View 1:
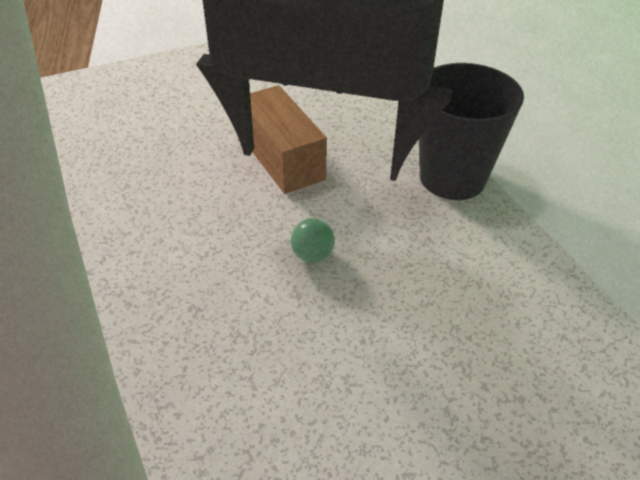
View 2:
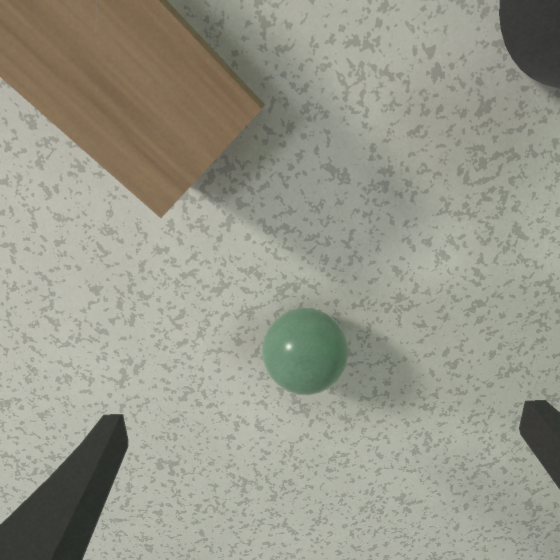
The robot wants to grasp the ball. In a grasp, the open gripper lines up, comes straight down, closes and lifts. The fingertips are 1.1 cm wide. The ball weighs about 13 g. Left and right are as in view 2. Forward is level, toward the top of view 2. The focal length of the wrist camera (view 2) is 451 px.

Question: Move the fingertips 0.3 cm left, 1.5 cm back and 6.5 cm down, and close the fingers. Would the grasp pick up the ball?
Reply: Yes

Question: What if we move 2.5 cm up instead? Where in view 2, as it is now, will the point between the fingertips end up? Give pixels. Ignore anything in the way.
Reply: (335, 502)

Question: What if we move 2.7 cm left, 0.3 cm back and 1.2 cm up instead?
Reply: (215, 465)

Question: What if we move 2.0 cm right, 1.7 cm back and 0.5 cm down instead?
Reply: (390, 455)

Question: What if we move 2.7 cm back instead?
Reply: (320, 497)
